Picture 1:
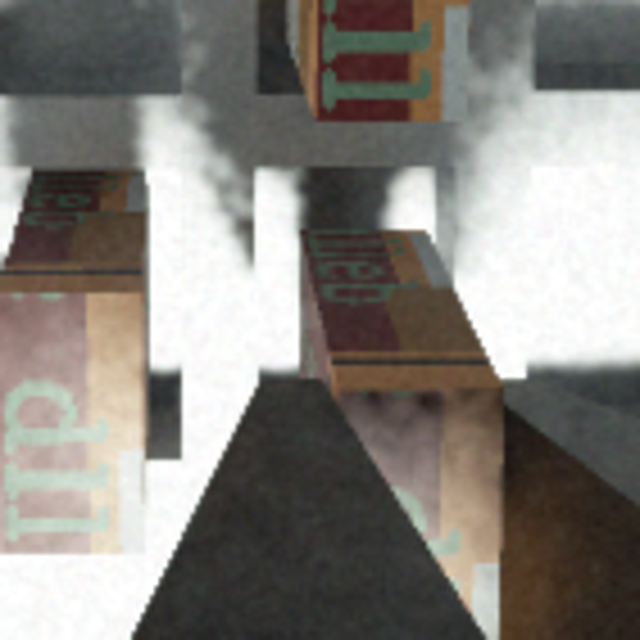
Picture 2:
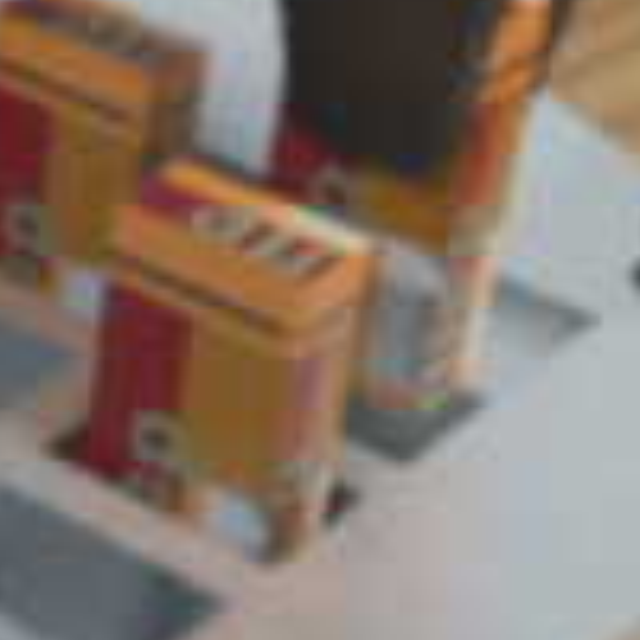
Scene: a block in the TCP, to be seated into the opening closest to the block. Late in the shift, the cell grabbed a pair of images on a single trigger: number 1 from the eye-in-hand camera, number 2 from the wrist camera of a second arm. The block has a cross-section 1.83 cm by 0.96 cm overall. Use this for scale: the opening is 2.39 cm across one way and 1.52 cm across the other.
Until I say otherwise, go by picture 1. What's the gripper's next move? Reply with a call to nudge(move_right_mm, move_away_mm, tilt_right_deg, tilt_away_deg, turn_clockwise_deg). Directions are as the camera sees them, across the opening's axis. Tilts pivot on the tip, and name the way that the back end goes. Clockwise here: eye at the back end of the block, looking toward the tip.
nudge(0.1, -1.4, 0, 0, 0)
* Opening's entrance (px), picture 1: [354, 316]
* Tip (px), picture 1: [361, 344]
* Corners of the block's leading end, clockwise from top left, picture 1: [299, 229], [426, 228], [422, 456], [298, 457]
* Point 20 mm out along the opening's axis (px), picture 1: [380, 401]
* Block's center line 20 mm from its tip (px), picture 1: [388, 435]
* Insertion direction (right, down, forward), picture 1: [0.00, -0.20, 0.98]
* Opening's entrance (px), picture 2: [334, 380]
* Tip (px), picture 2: [354, 356]
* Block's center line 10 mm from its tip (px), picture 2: [371, 259]
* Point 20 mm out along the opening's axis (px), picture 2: [369, 184]
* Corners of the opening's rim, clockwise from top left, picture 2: [176, 359], [268, 299], [493, 401], [406, 468]
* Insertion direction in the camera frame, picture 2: [-0.09, 0.88, 0.47]
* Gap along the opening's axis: 3.0 mm
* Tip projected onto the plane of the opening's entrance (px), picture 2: [348, 385]
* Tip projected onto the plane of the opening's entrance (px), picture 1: [358, 332]
